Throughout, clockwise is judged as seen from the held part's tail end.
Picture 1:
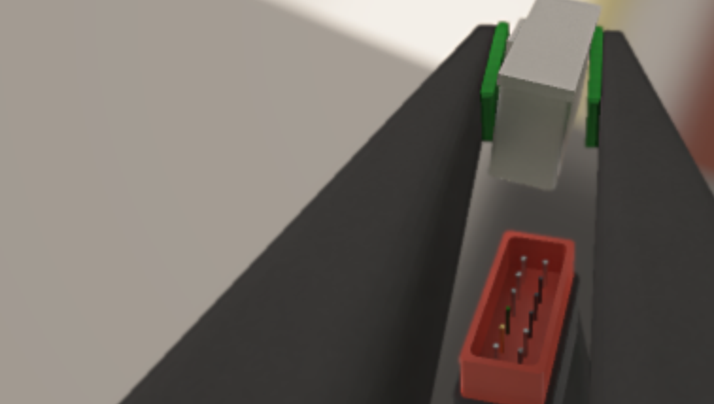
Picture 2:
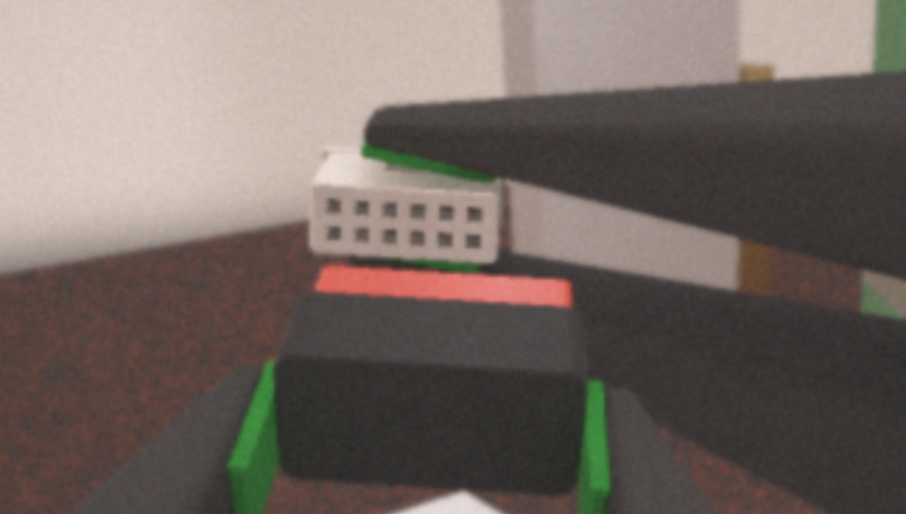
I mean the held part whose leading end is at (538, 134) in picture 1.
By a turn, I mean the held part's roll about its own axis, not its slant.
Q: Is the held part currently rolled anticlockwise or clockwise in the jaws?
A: clockwise
